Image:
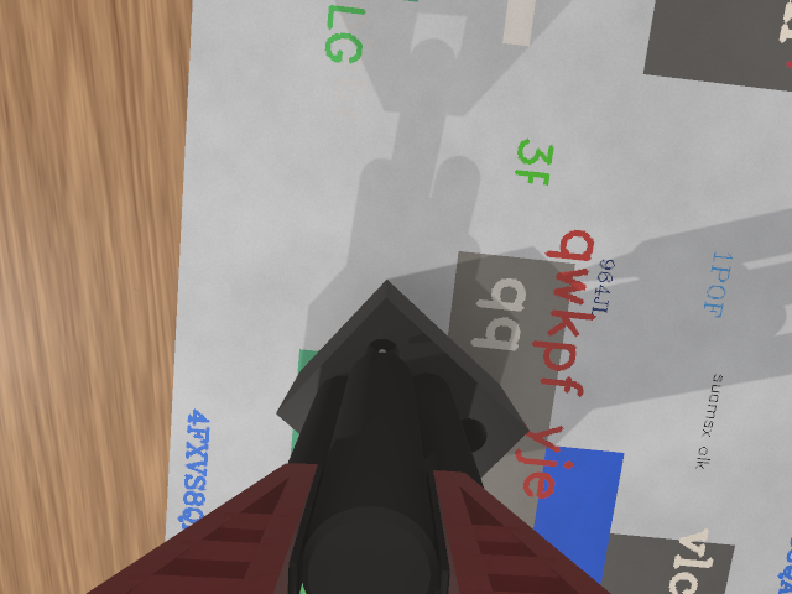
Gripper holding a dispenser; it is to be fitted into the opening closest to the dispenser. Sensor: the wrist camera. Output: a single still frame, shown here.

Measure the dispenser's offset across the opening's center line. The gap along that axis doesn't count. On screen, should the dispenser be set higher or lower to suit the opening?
lower
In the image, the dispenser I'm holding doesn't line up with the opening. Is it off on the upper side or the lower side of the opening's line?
upper
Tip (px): (382, 352)
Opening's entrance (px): (382, 356)
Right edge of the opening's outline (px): (400, 356)
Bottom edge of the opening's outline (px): (382, 374)
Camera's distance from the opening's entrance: 17.8 cm
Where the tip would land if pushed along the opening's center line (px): (382, 346)
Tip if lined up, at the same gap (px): (382, 363)
